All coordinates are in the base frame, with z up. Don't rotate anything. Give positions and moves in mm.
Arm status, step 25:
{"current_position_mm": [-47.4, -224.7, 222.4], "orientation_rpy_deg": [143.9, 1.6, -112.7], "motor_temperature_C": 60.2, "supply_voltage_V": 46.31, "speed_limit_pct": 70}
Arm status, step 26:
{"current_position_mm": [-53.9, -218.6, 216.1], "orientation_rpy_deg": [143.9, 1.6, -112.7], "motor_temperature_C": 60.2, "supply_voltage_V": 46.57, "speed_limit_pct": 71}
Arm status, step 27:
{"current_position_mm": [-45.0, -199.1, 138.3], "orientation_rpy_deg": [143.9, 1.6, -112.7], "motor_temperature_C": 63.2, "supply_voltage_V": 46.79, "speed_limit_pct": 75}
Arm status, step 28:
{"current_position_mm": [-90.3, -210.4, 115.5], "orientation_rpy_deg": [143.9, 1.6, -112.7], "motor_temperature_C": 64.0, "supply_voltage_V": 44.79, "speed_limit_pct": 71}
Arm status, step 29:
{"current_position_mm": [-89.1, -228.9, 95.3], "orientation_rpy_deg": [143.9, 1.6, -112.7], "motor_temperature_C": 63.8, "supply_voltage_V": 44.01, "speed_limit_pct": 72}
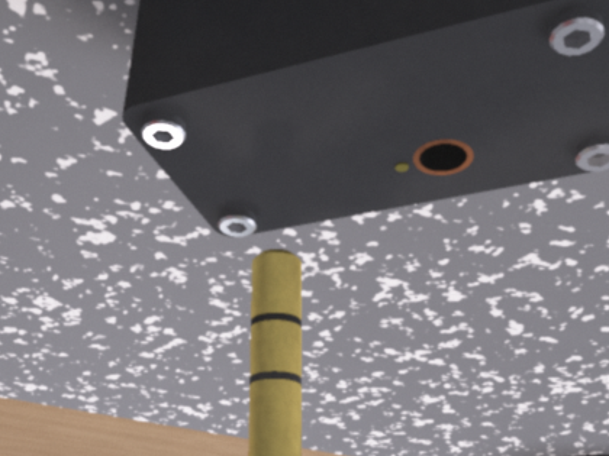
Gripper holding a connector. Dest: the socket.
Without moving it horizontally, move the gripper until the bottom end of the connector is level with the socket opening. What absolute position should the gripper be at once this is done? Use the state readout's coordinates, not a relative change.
[-89.1, -228.9, 70.4]
